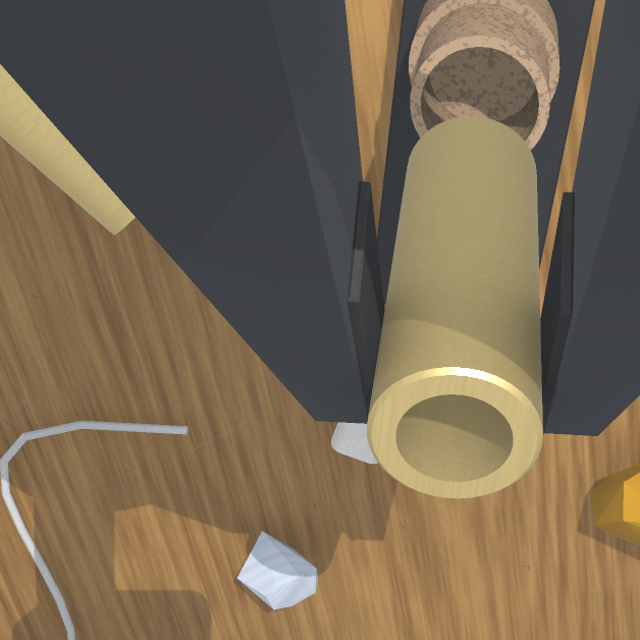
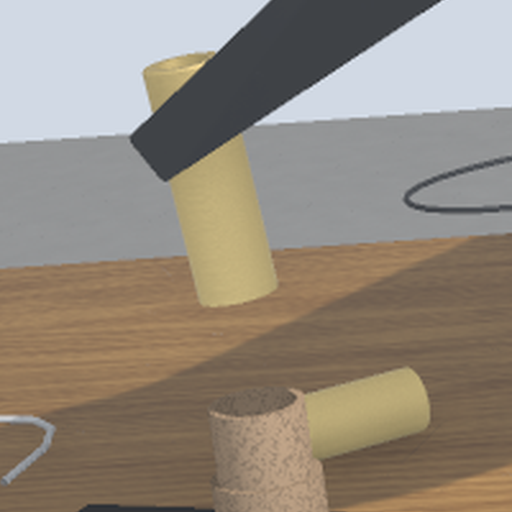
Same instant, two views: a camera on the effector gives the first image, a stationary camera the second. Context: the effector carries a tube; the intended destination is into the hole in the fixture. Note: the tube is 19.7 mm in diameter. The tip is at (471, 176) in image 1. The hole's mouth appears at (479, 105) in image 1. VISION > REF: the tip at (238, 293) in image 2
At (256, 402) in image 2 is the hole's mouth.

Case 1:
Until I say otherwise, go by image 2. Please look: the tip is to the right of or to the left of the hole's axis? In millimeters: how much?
Left, 0.3 mm
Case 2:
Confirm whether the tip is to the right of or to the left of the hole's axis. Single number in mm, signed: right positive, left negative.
-0.3
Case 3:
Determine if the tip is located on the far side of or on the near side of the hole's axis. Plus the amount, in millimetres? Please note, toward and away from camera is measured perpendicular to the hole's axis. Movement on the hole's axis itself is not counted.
Far side, 0.1 mm
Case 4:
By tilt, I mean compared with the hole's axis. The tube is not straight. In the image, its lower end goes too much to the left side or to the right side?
right
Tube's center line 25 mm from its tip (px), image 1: (465, 268)
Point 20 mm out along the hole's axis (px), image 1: (474, 151)
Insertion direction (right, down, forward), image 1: [0.06, -0.57, 0.82]
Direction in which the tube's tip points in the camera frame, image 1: [0.04, -0.64, 0.77]
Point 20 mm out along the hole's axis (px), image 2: (245, 327)
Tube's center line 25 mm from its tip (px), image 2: (215, 197)
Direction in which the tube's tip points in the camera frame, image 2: [0.17, 0.94, 0.30]
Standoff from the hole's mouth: 28.9 mm
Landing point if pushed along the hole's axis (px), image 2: (254, 402)
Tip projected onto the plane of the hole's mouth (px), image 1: (479, 107)
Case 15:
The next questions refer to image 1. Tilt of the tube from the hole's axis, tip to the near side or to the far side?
Near side
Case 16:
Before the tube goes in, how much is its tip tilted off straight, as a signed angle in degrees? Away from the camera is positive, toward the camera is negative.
-5°
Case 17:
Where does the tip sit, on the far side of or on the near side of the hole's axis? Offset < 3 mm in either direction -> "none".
none
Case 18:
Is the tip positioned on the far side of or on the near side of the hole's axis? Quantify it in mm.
Far side, 0.3 mm
